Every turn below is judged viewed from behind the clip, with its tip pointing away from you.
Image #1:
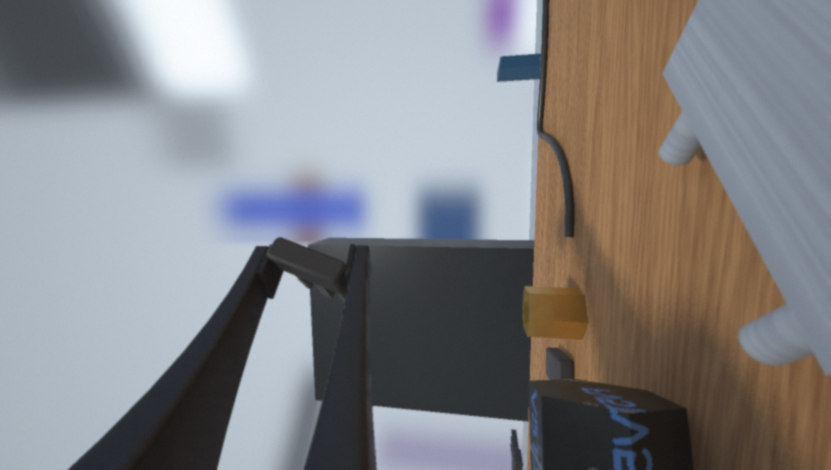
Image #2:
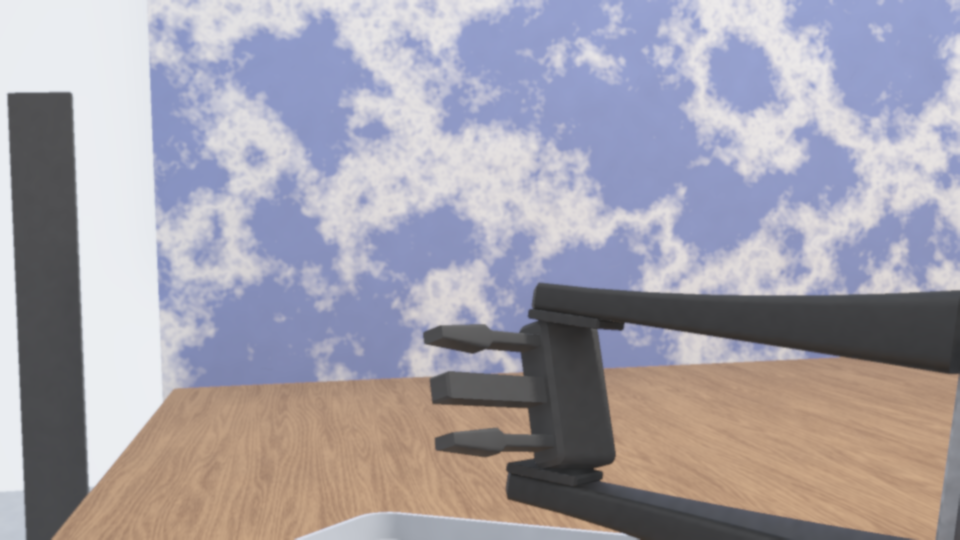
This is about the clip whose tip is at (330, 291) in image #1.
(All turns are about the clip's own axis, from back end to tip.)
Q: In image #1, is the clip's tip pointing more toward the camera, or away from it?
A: Away
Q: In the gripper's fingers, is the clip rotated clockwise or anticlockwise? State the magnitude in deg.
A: 22° clockwise
